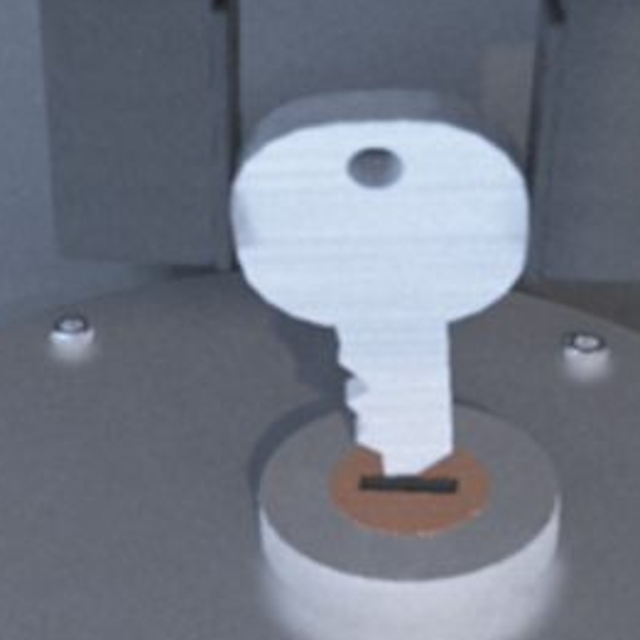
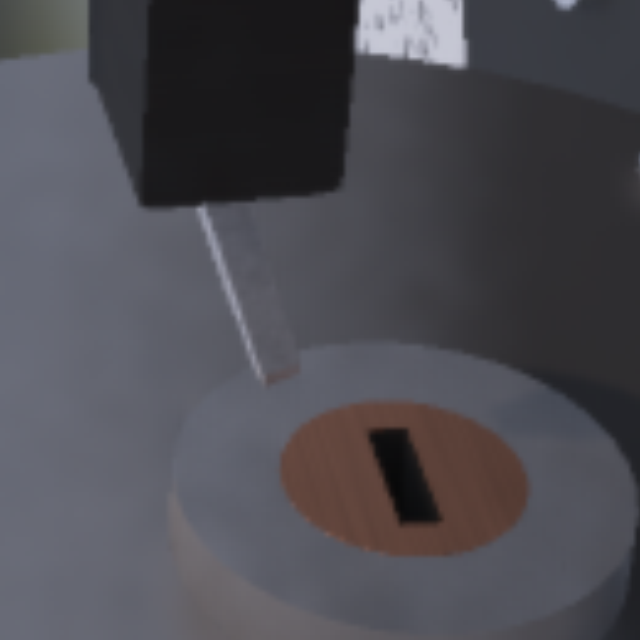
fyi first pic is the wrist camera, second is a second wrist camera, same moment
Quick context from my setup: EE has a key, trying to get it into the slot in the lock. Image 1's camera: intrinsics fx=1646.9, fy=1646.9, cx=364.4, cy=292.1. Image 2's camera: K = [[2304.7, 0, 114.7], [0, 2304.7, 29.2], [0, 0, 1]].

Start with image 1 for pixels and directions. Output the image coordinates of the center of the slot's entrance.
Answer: x=408, y=484
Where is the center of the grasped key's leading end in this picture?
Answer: x=400, y=462
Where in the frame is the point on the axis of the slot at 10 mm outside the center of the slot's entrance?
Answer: x=407, y=393
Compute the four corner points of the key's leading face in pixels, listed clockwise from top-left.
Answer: x=385, y=452, x=416, y=451, x=416, y=473, x=385, y=474
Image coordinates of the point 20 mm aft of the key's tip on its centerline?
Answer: x=388, y=307
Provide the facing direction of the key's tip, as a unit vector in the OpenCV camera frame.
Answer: [0.06, 0.66, 0.74]
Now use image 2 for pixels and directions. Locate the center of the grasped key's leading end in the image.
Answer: x=275, y=368
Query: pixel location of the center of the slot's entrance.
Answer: x=403, y=475
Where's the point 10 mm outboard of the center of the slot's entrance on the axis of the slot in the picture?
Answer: x=416, y=335
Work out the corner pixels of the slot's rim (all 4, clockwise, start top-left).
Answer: x=365, y=430, x=406, y=428, x=443, y=523, x=399, y=526
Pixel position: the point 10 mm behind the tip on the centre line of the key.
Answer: x=228, y=228
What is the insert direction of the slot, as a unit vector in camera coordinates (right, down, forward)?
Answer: [-0.02, 0.89, 0.46]
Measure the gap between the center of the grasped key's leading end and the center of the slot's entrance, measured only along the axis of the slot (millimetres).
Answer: 8.3
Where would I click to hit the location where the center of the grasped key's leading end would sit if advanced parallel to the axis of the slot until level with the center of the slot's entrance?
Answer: x=268, y=485
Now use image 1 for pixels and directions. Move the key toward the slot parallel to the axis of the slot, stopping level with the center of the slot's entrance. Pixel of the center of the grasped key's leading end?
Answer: x=402, y=540
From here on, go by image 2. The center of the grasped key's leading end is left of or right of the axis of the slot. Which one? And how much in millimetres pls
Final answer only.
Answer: 7.8 mm left
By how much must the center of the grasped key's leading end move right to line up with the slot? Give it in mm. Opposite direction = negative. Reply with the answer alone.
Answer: +7.8
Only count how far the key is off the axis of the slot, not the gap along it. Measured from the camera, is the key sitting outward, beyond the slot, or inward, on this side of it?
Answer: Inward
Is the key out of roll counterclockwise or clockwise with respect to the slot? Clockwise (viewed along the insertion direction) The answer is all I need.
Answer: counterclockwise
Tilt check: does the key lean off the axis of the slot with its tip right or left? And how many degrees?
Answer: 18° right
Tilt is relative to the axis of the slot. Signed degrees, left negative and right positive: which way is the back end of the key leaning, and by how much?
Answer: -18°
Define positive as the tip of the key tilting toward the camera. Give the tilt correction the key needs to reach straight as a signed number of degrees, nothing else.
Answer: 4
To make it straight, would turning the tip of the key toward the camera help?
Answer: Yes
